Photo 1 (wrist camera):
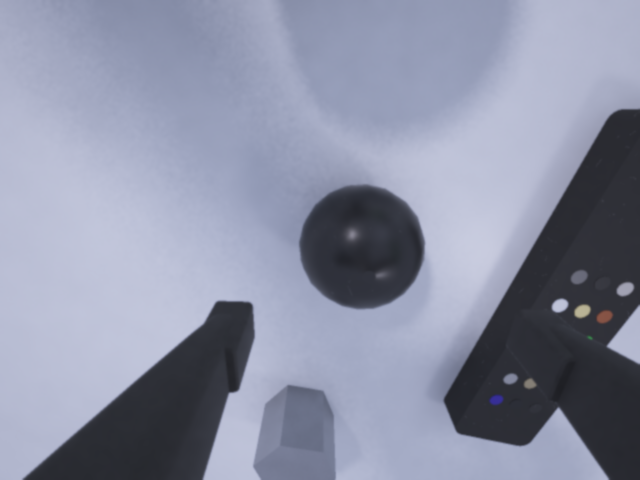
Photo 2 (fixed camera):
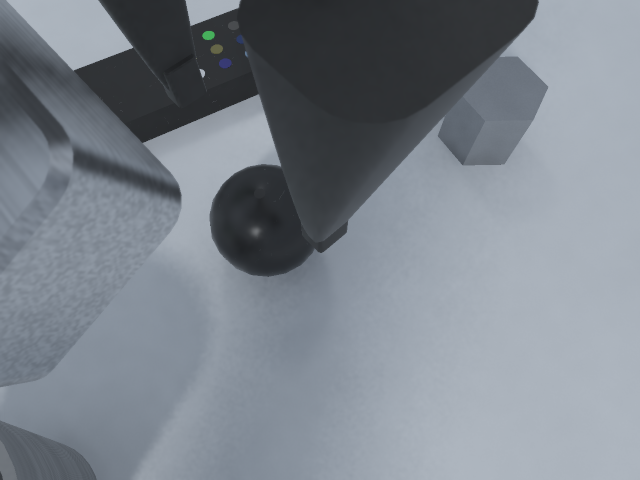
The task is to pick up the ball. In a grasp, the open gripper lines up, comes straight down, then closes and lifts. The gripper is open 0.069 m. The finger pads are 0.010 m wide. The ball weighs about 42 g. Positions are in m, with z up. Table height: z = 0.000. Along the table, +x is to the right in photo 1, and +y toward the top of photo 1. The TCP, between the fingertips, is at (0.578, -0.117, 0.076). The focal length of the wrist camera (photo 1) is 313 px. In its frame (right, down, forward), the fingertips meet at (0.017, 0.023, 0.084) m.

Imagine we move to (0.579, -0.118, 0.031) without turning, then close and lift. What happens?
It's held firmly, and lifts cleanly.
